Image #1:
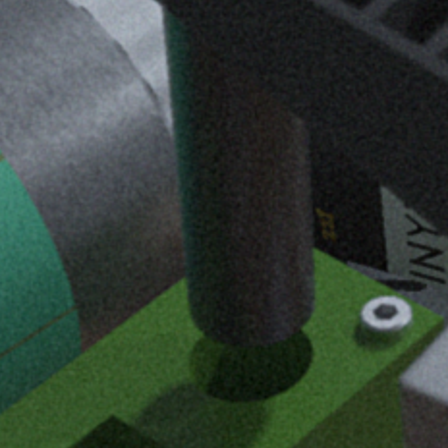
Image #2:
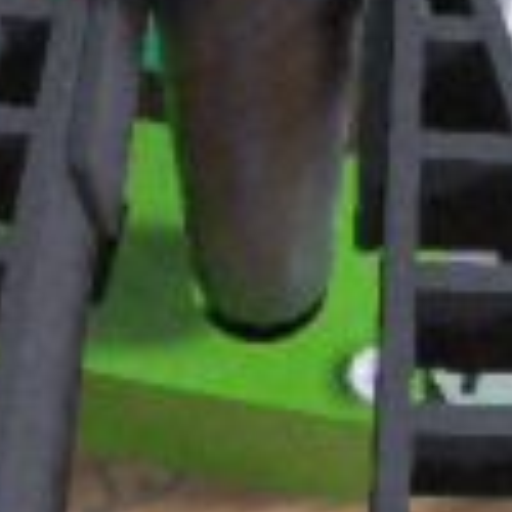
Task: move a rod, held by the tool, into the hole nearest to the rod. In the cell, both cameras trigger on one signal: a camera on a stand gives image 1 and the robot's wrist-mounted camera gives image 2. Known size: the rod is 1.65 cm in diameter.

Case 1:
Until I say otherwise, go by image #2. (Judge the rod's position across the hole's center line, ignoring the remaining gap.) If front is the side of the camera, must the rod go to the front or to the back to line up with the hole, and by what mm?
To the back, 1 mm.
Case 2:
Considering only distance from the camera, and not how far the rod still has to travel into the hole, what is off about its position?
It is too close to the camera
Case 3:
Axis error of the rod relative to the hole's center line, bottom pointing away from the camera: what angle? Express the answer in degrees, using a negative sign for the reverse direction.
+3
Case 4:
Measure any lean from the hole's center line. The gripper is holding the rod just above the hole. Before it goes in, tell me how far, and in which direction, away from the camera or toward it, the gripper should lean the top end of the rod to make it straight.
3 degrees, away from the camera
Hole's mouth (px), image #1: [250, 358]
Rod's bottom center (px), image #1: [253, 314]
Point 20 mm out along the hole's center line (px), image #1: [234, 243]
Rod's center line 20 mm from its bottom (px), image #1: [245, 195]
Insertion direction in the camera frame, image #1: [0.02, 0.82, 0.58]
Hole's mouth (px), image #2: [260, 279]
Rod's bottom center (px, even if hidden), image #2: [262, 262]
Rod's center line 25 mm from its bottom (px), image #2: [260, 175]
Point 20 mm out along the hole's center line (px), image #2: [252, 210]
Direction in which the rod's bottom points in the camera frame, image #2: [-0.08, 0.52, 0.85]
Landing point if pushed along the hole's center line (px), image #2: [265, 286]
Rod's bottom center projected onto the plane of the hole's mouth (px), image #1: [259, 357]
